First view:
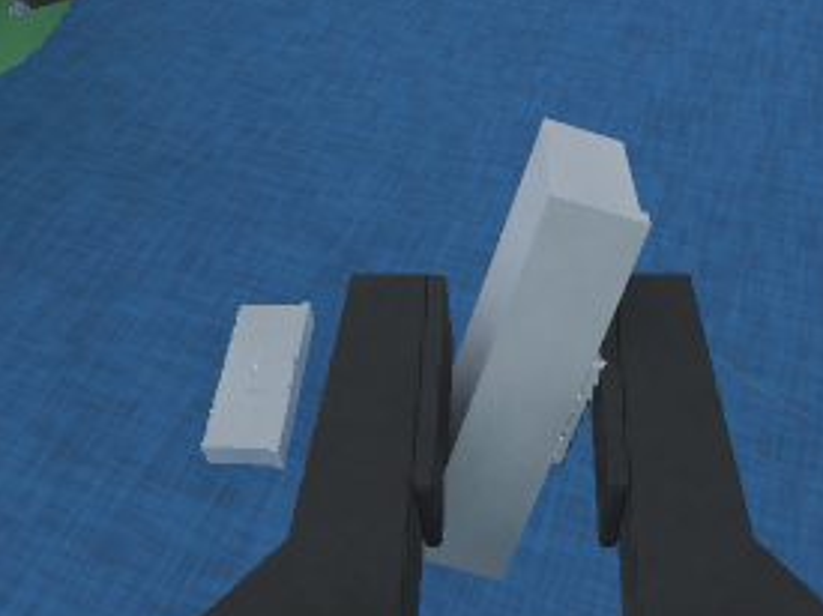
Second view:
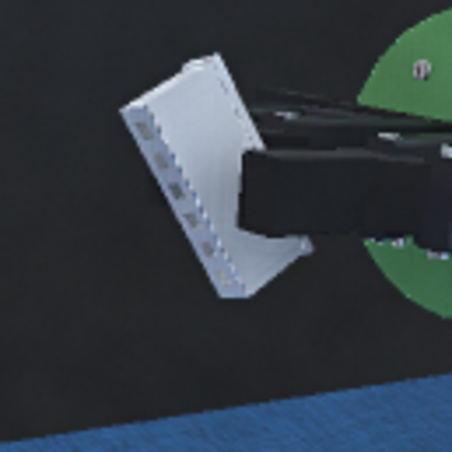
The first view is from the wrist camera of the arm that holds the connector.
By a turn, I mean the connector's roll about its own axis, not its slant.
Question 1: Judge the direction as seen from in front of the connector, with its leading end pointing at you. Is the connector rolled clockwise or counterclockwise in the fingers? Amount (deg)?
18° counterclockwise
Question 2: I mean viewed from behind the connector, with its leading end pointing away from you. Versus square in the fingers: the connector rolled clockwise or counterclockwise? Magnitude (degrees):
18° clockwise
